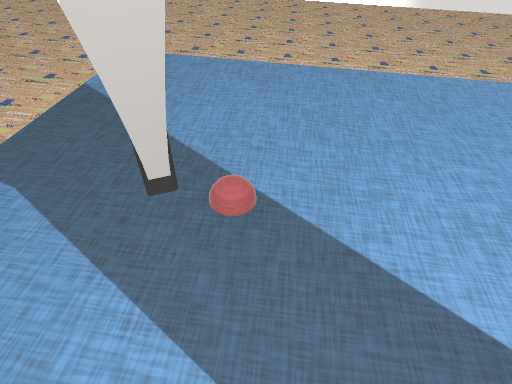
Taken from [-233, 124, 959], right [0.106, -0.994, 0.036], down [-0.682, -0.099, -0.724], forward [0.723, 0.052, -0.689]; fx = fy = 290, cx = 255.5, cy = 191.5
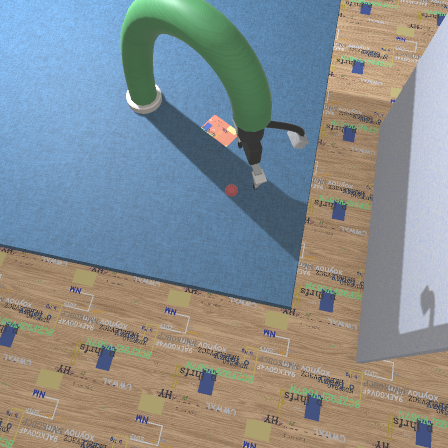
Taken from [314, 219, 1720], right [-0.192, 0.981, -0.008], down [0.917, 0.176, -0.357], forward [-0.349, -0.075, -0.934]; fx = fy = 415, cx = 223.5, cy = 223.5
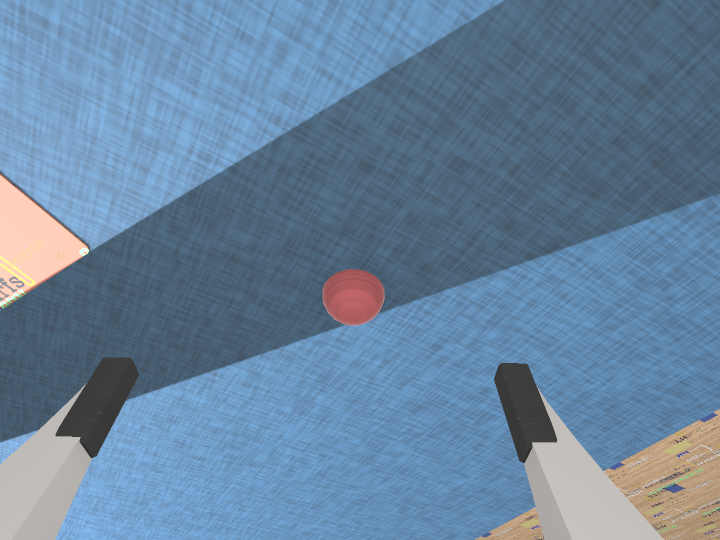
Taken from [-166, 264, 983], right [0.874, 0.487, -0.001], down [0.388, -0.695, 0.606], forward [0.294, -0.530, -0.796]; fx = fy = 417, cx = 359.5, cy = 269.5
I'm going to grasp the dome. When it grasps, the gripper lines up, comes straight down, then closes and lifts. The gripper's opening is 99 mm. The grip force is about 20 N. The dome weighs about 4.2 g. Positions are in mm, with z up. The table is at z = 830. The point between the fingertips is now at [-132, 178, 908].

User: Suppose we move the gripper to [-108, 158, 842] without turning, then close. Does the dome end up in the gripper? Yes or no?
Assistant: No

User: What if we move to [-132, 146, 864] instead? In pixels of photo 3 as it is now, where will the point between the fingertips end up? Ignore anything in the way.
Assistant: [290, 329]

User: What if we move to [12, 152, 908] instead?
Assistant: [605, 516]

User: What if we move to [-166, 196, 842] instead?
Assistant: [266, 162]

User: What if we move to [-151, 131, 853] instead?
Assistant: [240, 315]

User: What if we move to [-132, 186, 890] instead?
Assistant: [332, 308]

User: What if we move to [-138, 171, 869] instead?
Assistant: [301, 288]
